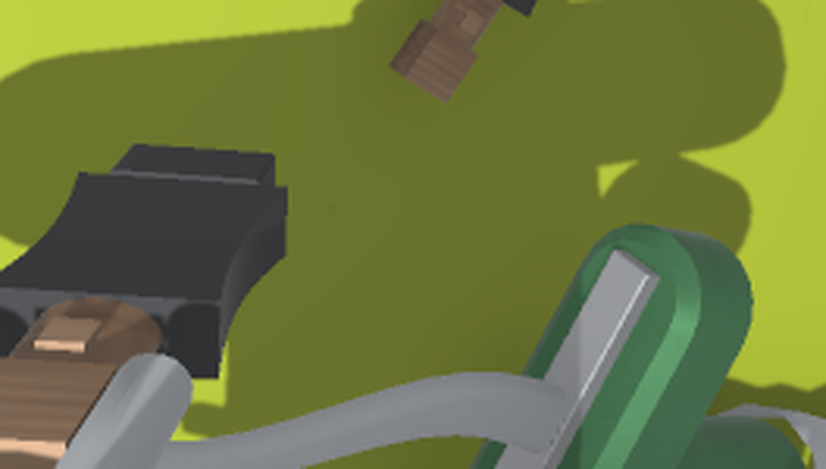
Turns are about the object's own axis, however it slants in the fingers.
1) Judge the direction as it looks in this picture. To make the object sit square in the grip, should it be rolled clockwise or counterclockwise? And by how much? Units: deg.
5.5 degrees counterclockwise
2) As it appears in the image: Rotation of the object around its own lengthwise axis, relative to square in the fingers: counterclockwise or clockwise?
clockwise
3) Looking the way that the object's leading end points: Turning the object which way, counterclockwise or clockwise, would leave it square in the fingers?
counterclockwise
